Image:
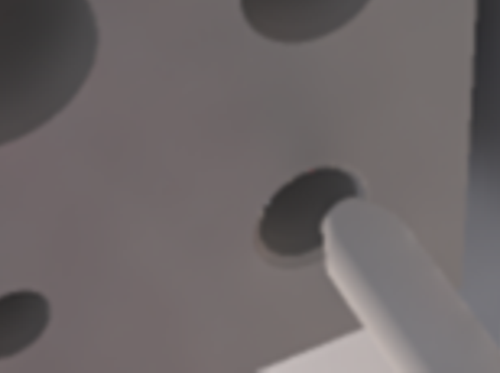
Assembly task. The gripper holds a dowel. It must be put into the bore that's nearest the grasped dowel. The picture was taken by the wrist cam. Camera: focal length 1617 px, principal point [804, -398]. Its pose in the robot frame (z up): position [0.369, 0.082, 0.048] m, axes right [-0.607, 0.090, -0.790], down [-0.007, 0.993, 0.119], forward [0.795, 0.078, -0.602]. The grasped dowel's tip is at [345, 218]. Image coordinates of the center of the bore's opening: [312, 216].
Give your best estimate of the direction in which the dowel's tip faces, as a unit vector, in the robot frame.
[0.95, -0.32, 0.03]
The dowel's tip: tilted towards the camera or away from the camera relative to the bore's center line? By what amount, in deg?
towards, 1°
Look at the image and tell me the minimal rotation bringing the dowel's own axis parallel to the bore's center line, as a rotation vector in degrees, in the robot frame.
[1, 2, 0]
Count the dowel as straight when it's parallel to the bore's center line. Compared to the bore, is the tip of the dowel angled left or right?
Left.
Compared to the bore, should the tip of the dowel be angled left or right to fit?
Right.
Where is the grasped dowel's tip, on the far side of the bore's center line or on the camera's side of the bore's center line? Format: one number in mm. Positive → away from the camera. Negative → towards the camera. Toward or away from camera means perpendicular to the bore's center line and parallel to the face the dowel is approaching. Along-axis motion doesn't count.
-2
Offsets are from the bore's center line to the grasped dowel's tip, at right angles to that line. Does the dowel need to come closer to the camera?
No.
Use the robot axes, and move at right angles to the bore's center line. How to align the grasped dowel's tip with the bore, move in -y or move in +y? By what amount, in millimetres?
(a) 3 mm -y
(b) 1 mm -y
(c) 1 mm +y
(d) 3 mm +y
d
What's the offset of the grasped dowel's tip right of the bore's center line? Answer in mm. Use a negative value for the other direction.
+2
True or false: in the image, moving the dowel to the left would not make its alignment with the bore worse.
True
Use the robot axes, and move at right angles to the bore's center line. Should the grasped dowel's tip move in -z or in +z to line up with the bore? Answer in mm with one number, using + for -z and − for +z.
-1
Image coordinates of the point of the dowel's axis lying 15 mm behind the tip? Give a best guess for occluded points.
[418, 319]
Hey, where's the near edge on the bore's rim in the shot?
[291, 186]
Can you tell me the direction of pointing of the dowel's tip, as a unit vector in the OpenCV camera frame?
[-0.63, -0.32, 0.71]
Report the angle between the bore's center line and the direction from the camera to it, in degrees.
45°
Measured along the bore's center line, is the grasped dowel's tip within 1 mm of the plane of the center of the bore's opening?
no
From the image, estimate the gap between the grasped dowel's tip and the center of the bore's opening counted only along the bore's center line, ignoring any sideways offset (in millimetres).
5 mm
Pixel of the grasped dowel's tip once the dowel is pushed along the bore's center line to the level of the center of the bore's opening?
[326, 189]
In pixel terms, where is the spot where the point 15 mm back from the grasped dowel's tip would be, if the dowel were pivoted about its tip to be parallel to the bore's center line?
[413, 321]
